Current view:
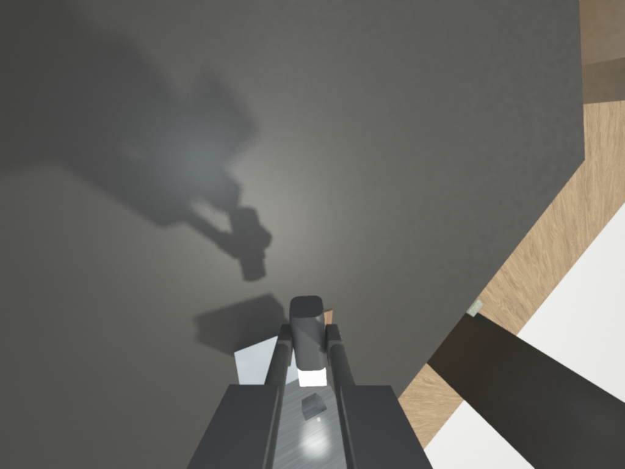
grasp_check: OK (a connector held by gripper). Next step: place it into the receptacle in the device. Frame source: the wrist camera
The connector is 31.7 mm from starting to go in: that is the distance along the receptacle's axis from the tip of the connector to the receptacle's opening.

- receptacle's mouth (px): [312, 405]
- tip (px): [313, 375]
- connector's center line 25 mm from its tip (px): [310, 349]
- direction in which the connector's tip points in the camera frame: [0.08, 0.90, 0.43]
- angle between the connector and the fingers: 67°
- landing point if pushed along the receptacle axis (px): [314, 404]
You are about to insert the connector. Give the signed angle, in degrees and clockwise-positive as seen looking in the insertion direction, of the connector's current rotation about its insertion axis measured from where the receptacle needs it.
+25°
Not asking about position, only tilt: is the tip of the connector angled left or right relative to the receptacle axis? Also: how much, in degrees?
2° right
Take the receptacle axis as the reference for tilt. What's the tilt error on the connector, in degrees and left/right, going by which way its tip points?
2° right
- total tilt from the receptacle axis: 2°
